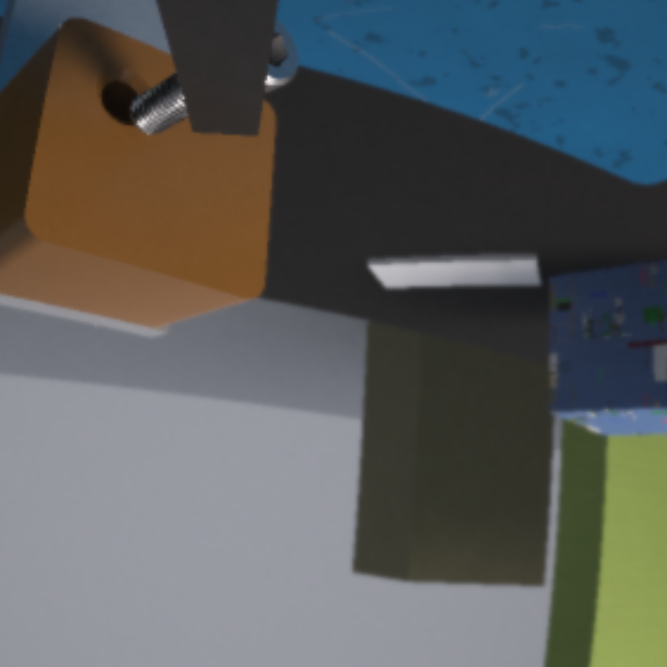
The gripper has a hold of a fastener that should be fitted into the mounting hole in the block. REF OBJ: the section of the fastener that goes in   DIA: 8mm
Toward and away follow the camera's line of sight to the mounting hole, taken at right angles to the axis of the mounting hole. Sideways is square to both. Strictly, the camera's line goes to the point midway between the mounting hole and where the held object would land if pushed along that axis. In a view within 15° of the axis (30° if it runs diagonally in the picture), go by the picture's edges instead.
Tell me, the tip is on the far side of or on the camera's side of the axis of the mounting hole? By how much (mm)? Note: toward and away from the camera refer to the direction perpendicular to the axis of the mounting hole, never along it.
0.1 mm to the far side
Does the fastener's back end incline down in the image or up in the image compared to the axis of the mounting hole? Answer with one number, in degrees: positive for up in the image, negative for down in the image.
-2
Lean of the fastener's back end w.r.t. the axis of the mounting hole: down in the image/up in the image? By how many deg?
2° down
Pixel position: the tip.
(148, 115)
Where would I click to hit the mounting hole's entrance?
(126, 96)
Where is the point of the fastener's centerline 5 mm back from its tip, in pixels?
(163, 105)
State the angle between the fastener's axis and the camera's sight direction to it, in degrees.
39
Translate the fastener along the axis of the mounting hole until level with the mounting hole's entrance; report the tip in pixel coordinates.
(144, 118)
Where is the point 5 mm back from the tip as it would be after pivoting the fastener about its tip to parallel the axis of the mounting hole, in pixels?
(163, 104)
